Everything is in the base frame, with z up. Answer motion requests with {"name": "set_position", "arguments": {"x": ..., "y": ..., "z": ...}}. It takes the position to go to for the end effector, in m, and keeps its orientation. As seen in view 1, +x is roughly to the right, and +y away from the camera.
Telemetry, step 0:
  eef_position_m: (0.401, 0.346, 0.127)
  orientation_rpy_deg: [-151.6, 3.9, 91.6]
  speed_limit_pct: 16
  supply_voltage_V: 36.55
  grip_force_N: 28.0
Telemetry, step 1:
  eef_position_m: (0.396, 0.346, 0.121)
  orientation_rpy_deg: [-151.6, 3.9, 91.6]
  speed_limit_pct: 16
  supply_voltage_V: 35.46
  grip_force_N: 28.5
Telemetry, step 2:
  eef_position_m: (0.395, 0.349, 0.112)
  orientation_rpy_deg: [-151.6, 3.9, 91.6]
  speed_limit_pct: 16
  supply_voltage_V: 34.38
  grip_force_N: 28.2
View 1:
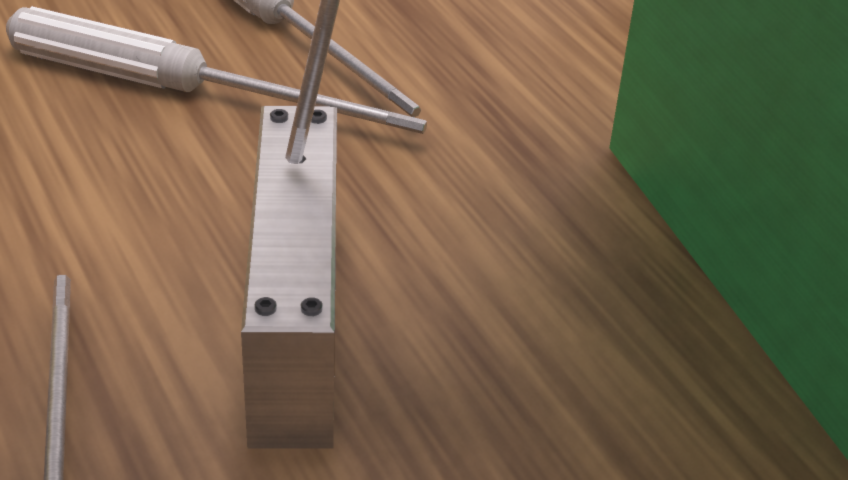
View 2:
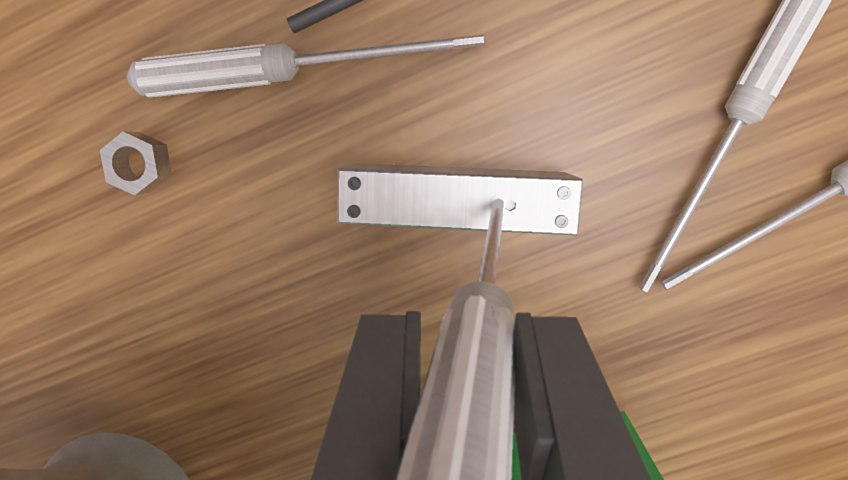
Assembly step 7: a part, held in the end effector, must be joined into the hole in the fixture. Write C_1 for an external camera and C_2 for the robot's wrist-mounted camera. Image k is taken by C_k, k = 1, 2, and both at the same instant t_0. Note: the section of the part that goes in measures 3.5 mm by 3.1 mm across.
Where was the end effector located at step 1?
(0.396, 0.346, 0.121)

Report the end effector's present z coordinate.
0.112 m

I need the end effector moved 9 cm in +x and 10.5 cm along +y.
{"name": "set_position", "arguments": {"x": 0.485, "y": 0.454, "z": 0.112}}
